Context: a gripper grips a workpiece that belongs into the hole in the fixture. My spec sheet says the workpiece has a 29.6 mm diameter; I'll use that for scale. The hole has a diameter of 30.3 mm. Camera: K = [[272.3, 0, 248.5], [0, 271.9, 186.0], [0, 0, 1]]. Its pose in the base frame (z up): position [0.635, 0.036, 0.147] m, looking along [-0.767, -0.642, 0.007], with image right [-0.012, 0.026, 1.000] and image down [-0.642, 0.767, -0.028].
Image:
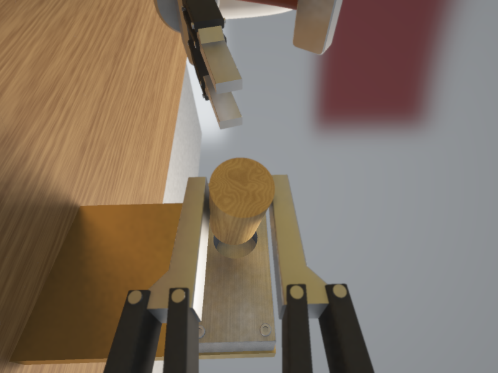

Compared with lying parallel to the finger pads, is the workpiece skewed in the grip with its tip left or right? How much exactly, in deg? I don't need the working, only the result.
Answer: Left, 7°
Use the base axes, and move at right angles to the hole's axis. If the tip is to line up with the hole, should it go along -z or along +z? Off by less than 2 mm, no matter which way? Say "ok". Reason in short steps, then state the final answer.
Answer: Move right ≈ 0.0 mm, along [0.00, -0.10, 1.00]
Move farther from the camera ≈ 0.3 mm, along [0.00, -1.00, -0.10]
z: 0.0 × 1.0 + 0.3 × -0.1 = 0.0 mm
Final answer: ok
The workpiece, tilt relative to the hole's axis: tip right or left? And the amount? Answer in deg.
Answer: Left, 6°
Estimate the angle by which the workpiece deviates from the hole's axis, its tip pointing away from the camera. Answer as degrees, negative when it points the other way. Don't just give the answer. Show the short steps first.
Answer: Tip at [233, 221]
50 mm back along its center line: [241, 189]
If it were straight, that would be at [228, 165]
The difference has a component of 22.1 px closer to the camera
At about 1.58 px/mm, that's 22.1 / 1.58 = 14.0 mm
Its rear end leans asin(14.0 / 50) = 16° that way, so its tip points farther from the camera
Final answer: +16
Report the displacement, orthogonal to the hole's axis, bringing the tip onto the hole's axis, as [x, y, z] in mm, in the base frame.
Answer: [0.0, -0.3, 0.0]
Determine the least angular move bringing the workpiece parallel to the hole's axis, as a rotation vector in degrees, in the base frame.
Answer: [0, 7, -16]
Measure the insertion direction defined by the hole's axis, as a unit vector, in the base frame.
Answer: [-1.00, 0.00, 0.00]
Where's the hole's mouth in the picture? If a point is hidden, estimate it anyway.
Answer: [235, 237]
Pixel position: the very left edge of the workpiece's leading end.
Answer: [209, 223]
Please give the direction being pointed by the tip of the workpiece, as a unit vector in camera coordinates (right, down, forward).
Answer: [-0.12, 0.41, 0.90]
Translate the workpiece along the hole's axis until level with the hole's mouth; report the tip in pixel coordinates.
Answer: [235, 238]
